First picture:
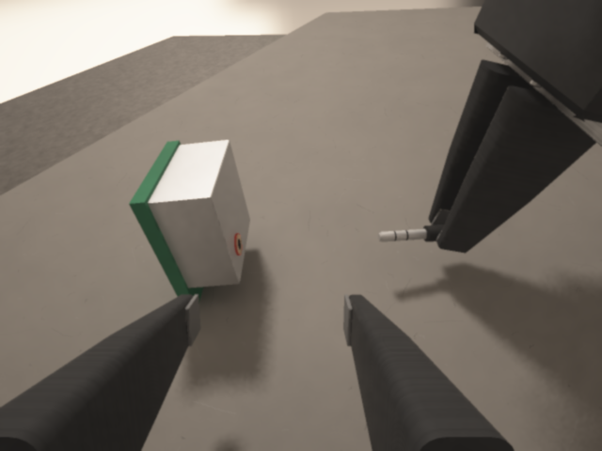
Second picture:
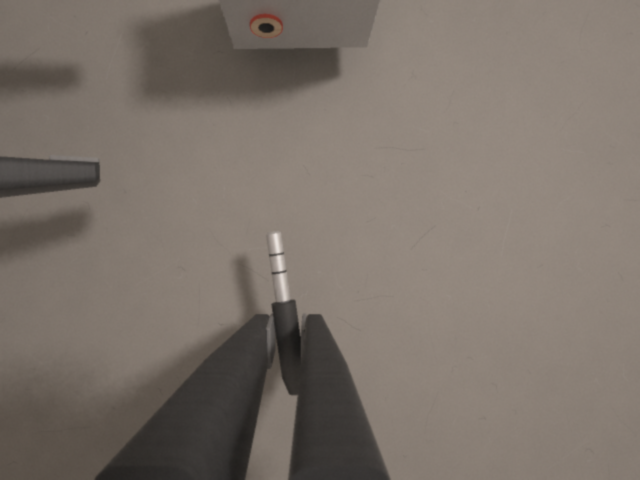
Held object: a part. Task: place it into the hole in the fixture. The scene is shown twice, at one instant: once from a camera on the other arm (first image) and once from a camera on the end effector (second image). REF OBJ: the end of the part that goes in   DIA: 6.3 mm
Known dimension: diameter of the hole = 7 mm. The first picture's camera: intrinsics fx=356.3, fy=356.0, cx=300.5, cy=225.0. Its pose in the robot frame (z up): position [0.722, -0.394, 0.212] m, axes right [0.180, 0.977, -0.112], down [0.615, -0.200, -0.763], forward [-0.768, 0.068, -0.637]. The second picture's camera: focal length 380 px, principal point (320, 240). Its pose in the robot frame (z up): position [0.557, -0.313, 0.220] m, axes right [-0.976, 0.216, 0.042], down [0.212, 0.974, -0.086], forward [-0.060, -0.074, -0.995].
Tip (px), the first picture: (379, 237)
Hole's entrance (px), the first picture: (239, 244)
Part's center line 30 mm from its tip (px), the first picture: (425, 233)
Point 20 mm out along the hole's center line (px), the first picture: (270, 241)
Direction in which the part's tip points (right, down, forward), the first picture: [-0.99, 0.06, -0.09]
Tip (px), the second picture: (273, 231)
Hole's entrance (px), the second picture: (266, 28)
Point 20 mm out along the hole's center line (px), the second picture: (267, 73)
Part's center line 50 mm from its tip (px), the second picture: (290, 348)
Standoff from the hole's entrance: 86.9 mm
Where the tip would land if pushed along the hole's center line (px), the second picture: (267, 33)
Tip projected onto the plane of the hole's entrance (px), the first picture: (240, 249)
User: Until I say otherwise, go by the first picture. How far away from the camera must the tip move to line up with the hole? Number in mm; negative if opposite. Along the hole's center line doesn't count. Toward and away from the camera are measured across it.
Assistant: -2.7
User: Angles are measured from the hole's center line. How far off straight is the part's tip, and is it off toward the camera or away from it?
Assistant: 9°, toward the camera
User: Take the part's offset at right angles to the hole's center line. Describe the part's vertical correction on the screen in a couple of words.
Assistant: Move it up
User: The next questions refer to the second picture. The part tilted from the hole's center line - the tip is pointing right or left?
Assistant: Left
